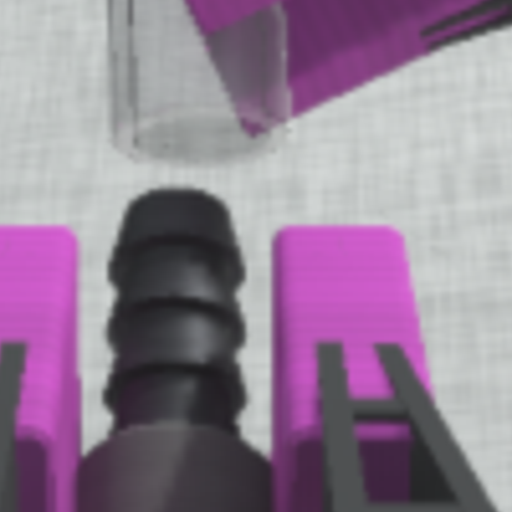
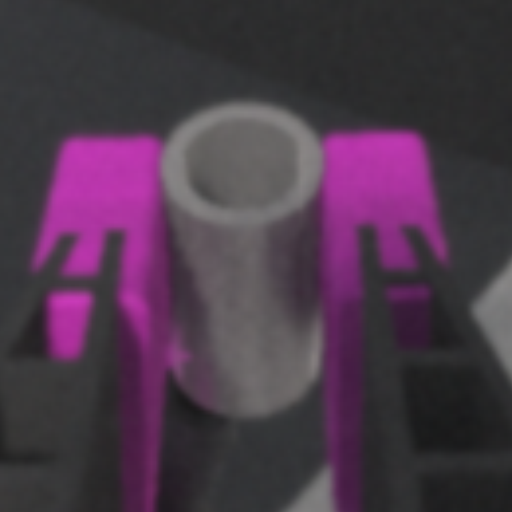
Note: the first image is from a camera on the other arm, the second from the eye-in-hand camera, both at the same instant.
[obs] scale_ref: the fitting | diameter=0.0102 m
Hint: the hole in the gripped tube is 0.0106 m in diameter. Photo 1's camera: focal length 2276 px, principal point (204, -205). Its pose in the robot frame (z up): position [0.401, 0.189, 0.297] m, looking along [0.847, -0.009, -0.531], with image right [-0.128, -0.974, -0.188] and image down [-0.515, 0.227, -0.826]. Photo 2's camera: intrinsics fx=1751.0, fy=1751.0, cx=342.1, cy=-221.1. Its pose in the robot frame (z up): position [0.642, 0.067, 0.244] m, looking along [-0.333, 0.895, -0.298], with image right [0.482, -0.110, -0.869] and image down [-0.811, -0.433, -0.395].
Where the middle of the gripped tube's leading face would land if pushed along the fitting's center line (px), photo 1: (201, 233)
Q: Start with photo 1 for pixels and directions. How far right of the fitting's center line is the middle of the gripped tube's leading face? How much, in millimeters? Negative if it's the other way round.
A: +1.8
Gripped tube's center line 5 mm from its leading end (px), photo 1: (198, 79)
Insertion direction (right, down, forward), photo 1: [0.00, 0.71, -0.70]
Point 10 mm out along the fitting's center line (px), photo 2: (226, 330)
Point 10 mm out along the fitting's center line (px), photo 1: (178, 109)
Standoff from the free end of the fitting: 8.6 mm
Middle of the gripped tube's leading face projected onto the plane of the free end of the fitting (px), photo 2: (222, 409)
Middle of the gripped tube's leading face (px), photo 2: (246, 355)
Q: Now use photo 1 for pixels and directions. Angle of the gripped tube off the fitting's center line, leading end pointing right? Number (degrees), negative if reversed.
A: +3
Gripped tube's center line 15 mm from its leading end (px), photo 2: (244, 250)
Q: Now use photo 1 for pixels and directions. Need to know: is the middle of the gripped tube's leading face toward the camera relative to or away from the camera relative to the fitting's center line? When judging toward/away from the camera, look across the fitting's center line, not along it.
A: Away
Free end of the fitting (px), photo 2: (199, 393)
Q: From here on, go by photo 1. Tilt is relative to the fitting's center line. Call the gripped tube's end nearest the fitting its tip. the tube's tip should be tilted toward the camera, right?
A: yes
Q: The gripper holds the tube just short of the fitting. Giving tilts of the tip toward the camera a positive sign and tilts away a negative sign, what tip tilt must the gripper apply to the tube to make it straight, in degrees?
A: +16°
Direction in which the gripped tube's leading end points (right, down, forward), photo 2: [-0.02, 0.82, 0.57]
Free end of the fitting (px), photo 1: (177, 217)
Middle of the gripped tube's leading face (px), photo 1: (201, 139)
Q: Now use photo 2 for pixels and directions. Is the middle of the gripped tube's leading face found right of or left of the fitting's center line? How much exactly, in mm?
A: 2.7 mm right
